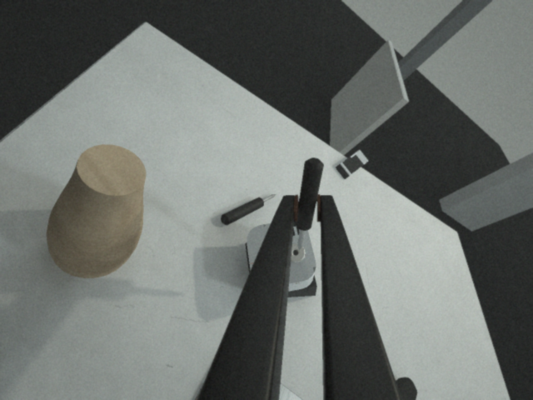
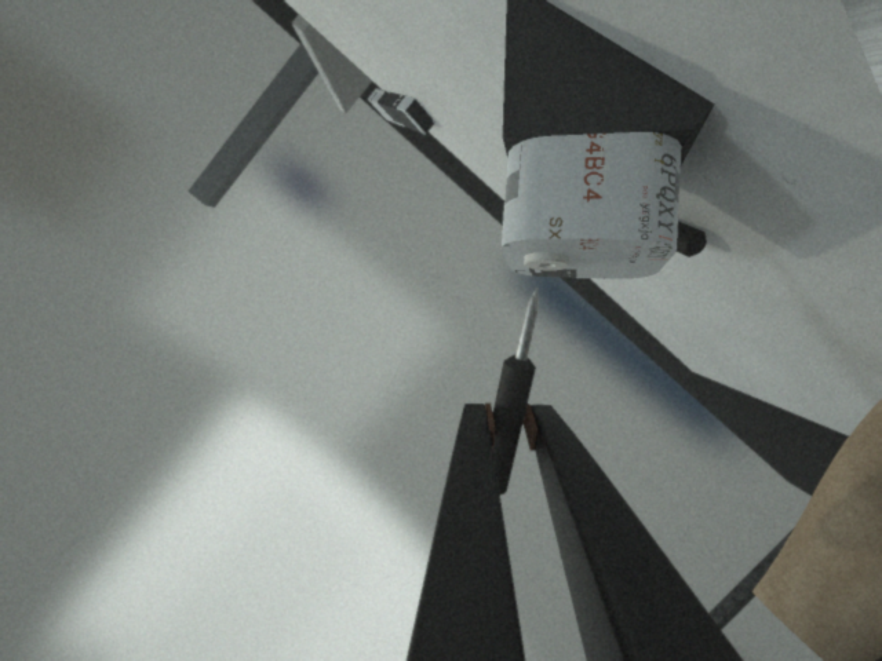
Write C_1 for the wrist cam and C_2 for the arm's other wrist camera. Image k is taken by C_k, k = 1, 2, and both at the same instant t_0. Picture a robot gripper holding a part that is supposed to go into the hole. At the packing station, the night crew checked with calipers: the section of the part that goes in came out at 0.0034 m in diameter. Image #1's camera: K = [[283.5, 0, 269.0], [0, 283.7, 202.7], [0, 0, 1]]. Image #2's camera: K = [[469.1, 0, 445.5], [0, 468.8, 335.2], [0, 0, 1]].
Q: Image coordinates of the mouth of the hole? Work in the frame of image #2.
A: (546, 265)

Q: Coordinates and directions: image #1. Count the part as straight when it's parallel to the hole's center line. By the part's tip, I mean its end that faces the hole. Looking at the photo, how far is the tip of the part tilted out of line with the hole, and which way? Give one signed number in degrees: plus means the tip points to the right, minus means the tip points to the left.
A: -5°

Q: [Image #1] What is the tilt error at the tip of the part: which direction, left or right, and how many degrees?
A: Left, 5°

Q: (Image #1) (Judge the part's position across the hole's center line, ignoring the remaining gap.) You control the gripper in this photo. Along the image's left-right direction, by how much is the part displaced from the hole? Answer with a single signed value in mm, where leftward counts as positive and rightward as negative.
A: -2.4 mm

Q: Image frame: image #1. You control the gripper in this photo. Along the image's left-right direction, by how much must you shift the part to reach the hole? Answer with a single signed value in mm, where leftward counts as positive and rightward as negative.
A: +2.4 mm

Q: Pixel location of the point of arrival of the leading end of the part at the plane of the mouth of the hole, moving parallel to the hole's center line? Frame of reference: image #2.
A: (538, 264)

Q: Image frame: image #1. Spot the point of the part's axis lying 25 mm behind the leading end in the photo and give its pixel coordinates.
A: (304, 222)

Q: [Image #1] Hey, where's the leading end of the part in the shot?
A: (299, 250)

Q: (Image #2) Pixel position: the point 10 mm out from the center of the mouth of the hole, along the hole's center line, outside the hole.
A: (544, 301)

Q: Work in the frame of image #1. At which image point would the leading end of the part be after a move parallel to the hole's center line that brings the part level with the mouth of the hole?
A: (299, 253)

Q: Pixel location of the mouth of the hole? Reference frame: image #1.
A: (295, 252)

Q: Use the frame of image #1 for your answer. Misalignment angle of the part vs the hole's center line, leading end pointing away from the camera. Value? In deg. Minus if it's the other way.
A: -22

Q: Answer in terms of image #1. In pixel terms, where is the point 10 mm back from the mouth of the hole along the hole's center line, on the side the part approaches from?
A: (295, 247)

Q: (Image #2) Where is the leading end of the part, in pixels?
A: (536, 287)

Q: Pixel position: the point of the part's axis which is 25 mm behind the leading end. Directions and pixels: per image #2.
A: (518, 370)

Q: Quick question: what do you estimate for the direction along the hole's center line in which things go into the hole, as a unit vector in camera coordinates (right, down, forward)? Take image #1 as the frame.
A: [0.08, 0.46, 0.89]

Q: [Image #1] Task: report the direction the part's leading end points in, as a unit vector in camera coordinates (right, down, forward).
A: [-0.04, 0.75, 0.66]

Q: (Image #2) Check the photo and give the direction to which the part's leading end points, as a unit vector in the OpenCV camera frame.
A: [0.16, -0.94, -0.31]
